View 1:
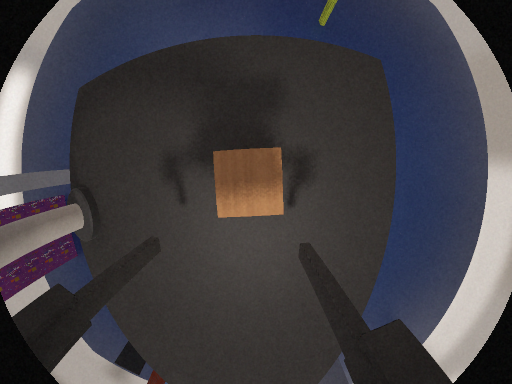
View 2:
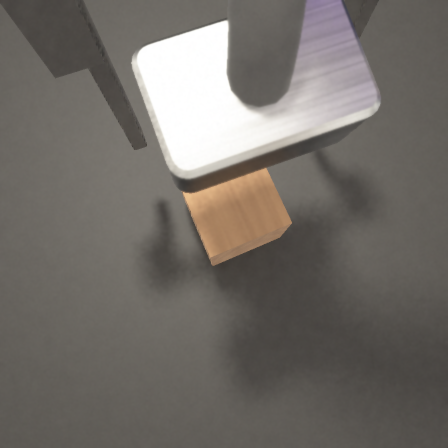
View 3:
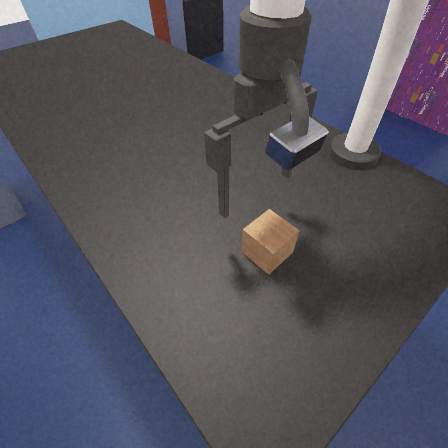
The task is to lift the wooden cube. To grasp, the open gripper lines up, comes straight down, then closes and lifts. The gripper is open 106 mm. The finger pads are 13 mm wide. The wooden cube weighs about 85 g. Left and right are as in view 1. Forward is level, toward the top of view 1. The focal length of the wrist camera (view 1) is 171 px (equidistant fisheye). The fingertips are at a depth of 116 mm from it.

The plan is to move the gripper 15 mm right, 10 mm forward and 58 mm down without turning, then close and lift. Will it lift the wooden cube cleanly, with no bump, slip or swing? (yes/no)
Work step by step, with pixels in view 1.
Open fingertips: (198, 213) and (300, 215)
Their height above the table: 15 mm
Way in: clear.
Between the pads: nothing. They close 2 mm to the side of it.
Answer: no

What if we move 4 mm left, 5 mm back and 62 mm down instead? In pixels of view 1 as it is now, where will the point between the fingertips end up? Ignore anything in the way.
(231, 227)

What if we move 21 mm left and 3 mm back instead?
(198, 251)

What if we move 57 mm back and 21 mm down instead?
(232, 290)

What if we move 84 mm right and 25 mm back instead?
(331, 273)

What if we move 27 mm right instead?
(263, 250)

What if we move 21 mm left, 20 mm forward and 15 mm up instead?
(187, 229)

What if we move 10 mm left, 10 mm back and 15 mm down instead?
(217, 252)

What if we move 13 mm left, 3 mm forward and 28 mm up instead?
(195, 265)
